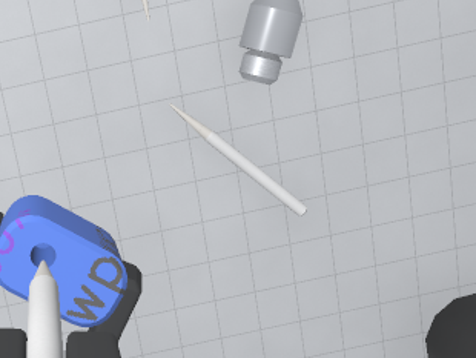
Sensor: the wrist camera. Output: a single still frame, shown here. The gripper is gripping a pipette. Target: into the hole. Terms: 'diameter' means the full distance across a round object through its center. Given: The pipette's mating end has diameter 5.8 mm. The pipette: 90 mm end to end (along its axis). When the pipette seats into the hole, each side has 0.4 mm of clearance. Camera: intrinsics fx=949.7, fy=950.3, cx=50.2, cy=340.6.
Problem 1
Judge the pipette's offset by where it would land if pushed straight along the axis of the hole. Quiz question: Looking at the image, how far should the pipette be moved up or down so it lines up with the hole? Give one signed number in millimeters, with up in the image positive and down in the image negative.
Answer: -0.8 mm
